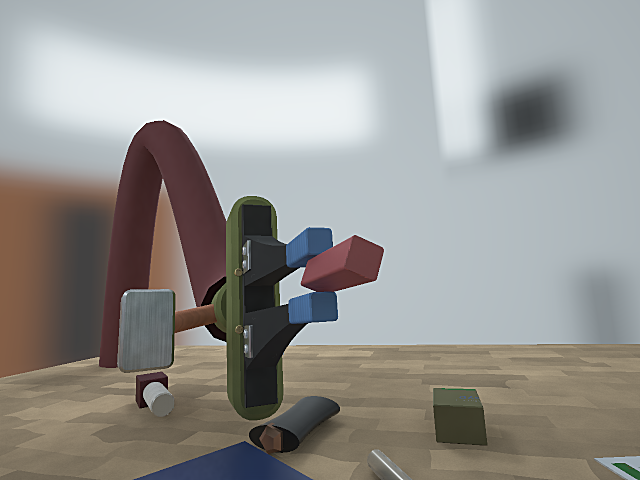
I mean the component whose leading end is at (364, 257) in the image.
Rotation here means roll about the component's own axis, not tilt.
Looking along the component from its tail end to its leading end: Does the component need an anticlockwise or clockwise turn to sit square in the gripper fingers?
Clockwise
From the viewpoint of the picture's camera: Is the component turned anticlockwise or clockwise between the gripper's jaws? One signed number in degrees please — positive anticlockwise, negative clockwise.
-22
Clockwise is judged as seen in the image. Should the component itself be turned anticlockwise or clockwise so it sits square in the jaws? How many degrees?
Anticlockwise, 22 deg
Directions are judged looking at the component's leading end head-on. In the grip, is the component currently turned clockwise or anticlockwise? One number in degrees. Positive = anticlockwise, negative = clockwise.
-22
